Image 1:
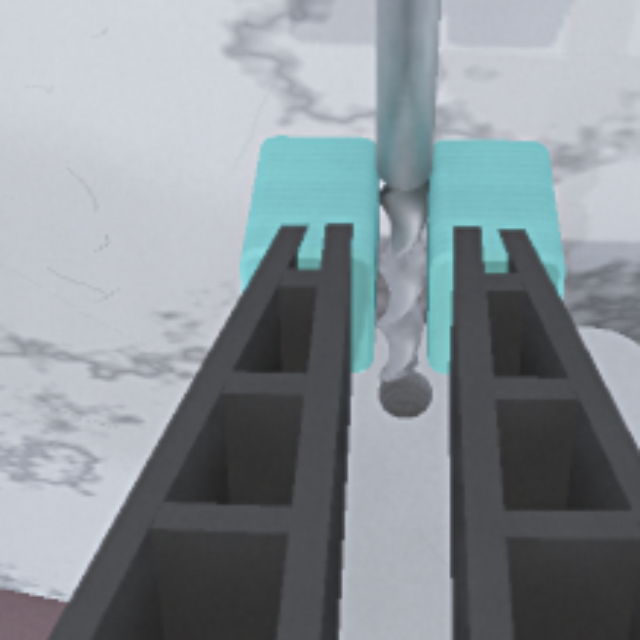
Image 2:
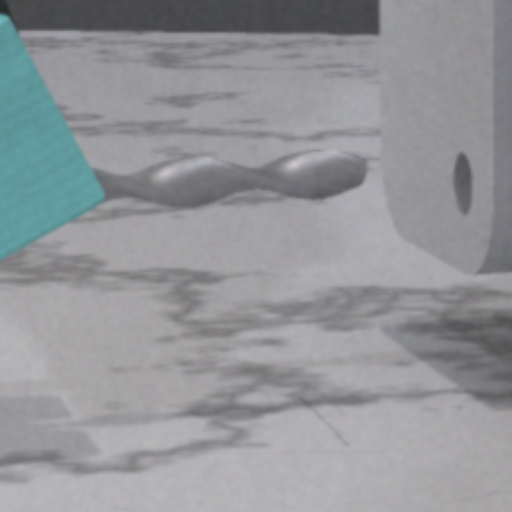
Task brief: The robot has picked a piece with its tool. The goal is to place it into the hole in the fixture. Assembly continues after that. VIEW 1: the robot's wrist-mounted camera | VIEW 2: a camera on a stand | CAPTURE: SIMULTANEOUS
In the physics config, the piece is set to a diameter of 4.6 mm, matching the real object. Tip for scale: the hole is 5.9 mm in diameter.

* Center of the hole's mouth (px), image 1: [405, 393]
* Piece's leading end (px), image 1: [398, 368]
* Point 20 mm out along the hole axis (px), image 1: [407, 307]
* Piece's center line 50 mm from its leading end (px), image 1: [406, 74]
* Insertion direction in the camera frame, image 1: [-0.01, 0.52, 0.85]
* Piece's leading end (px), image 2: [362, 172]
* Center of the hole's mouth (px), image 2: [463, 183]
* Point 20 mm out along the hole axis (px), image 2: [252, 195]
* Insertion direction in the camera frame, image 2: [0.92, -0.02, 0.38]
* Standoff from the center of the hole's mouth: 9.9 mm
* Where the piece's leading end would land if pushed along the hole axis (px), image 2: [465, 166]
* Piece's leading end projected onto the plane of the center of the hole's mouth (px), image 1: [398, 408]

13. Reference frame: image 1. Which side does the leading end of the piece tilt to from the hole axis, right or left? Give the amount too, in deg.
Left, 0.2°

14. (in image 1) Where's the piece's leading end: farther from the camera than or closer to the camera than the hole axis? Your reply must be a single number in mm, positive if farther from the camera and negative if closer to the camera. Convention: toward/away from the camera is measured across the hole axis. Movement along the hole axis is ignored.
-1.7

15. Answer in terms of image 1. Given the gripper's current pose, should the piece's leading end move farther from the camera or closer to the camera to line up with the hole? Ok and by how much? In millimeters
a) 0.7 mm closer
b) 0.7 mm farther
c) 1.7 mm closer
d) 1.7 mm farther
d

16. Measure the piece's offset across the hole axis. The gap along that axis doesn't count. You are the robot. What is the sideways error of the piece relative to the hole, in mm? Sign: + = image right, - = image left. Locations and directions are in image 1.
-0.8 mm

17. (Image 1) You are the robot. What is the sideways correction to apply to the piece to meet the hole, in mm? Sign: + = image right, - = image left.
+0.8 mm

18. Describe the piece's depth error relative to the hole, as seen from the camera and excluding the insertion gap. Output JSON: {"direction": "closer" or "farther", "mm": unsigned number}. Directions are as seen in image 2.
{"direction": "closer", "mm": 1.0}

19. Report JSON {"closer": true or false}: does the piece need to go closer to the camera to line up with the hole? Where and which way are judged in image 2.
{"closer": false}
